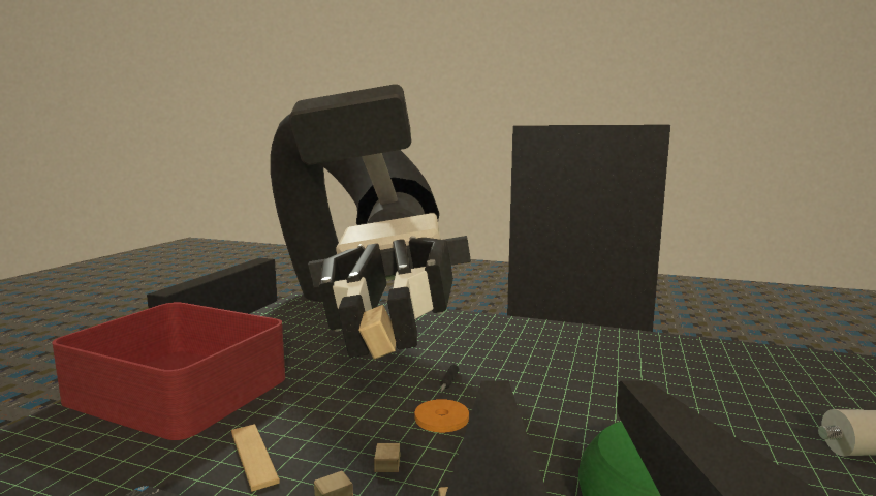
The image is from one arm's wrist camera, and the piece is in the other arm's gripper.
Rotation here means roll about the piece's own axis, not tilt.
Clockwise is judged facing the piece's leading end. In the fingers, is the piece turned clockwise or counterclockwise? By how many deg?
Counterclockwise, 13 deg

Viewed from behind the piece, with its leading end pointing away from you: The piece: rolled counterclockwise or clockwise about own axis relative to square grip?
Clockwise

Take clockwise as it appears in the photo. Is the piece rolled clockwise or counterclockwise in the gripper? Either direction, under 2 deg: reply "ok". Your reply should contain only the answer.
Counterclockwise

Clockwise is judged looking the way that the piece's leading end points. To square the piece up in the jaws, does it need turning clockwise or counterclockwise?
Counterclockwise

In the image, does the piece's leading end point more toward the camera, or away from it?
Toward
